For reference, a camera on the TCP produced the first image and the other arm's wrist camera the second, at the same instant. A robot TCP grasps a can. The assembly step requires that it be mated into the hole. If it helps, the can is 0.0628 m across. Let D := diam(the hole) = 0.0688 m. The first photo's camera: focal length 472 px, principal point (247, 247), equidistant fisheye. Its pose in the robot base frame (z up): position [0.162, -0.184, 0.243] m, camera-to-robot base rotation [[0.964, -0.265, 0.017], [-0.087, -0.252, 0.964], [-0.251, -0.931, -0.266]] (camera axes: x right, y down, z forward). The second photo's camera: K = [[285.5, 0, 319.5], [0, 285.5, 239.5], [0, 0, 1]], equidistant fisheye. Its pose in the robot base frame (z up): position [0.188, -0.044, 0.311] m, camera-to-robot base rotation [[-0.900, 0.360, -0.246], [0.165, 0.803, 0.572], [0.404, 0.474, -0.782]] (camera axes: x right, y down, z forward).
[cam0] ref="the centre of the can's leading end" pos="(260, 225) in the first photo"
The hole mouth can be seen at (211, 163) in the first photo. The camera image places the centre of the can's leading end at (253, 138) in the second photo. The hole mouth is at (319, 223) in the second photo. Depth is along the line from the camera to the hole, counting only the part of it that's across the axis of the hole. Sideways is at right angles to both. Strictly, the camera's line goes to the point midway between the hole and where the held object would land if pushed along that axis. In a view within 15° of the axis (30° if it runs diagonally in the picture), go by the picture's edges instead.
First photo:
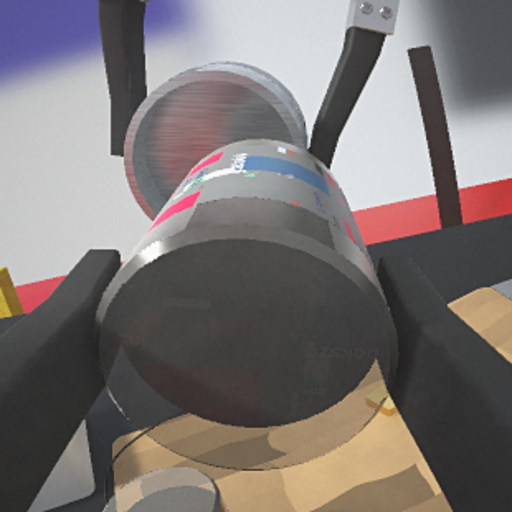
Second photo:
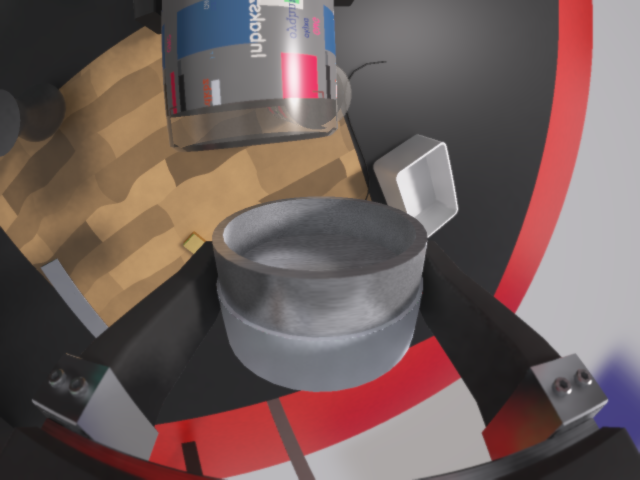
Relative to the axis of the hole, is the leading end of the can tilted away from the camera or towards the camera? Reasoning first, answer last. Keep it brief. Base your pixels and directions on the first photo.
Leading end at (260, 225)
50 mm back along its center line: (252, 294)
If it were straight, that would be at (245, 298)
The difference has a component of 6.1 px towards the camera
At about 3.32 px/mm, that's 6.1 / 3.32 = 1.8 mm
Its back end leans asin(1.8 / 50) = 2° that way, so its leading end points away from the camera
Answer: away
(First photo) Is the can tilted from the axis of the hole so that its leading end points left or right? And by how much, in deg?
left, 1°
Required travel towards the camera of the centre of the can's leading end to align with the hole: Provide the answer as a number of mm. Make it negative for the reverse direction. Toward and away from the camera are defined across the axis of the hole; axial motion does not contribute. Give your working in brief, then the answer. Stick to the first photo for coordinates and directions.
The first photo: leading end at (260, 225), hole at (211, 163)
The second photo: leading end at (253, 138), hole at (319, 223)
Let g be the gap along the axis, d the offset away from the first photo's camera, and s the offset to the right in the first photo
s ≈ 26.4 mm
In the first photo it looks 8.2 mm out along the axis: 0.31 g + 0.93 d - 0.21 s = 8.2
In the second photo it looks 32.3 mm out along the axis: 0.94 g + 0.33 d + 0.08 s = 32.3
Solving: g = 30.5 mm, d = 4.6 mm
Answer: +4.6
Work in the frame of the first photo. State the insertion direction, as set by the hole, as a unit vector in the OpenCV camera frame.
[0.10, -0.42, 0.90]
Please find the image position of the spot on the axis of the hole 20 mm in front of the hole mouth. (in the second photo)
(319, 168)
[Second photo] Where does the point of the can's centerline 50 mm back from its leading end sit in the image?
(247, 12)
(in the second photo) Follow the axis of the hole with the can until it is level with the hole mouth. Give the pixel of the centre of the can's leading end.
(258, 214)
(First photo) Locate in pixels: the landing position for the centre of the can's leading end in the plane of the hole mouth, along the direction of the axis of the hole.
(266, 197)
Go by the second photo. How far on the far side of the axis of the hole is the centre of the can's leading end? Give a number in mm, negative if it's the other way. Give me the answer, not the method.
+13.6
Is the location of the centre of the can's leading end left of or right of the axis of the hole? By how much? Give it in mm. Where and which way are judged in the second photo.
left, 23.0 mm
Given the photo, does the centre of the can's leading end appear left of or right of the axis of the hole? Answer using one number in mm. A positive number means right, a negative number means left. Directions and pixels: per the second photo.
-23.0
